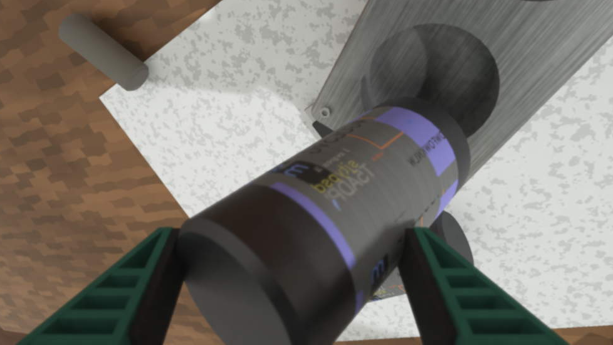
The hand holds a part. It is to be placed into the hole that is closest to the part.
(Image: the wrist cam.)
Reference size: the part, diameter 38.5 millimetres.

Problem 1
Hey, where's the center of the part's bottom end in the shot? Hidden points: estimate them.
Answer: (412, 150)

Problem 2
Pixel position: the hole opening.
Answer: (425, 92)

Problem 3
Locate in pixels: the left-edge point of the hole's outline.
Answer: (360, 84)

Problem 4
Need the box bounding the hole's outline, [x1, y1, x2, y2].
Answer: [361, 23, 499, 149]

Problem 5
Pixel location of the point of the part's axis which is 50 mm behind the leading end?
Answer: (323, 226)

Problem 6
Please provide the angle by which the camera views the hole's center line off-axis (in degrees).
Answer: 19°

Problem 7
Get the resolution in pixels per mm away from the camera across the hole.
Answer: 3.0

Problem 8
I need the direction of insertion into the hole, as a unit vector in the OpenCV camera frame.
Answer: [0.35, -0.49, 0.80]

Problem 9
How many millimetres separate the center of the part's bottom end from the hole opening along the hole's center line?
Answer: 8.0 mm

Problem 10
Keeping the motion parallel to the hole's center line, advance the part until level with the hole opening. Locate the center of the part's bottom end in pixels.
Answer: (414, 139)

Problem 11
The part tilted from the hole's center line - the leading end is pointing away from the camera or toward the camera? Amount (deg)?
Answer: Toward, 1°

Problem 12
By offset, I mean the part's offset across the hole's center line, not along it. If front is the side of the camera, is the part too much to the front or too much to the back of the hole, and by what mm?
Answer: Too much to the back, 17.8 mm.

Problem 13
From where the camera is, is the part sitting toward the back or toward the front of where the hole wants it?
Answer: back

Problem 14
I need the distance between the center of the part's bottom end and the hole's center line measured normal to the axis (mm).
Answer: 17.8 mm
